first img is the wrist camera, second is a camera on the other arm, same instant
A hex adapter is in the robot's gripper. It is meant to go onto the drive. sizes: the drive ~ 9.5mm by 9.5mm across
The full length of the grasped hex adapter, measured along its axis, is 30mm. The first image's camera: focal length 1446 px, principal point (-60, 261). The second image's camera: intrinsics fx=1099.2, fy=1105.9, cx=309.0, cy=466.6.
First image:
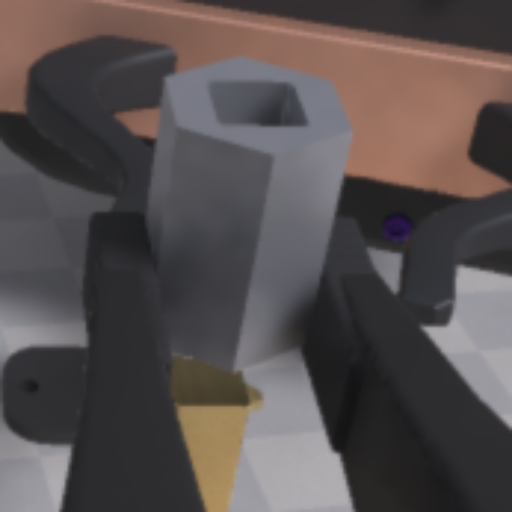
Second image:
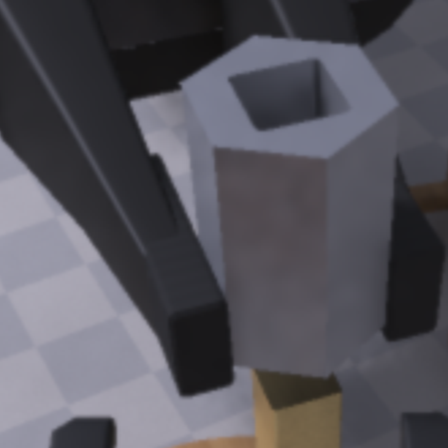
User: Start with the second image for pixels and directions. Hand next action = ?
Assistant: It's lined up and straight, so push it straight on.
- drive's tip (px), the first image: (207, 381)
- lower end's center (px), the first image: (218, 316)
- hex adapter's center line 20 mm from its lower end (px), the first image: (242, 180)
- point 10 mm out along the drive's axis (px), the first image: (218, 319)
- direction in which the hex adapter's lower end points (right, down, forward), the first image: [-0.02, 0.81, 0.59]
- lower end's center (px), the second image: (294, 316)
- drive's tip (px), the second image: (295, 375)
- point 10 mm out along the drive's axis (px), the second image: (294, 319)
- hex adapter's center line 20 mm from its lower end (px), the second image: (291, 179)
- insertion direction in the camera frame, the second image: [0.01, 0.61, 0.79]
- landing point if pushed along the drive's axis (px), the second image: (295, 375)
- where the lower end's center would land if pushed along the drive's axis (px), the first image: (207, 381)
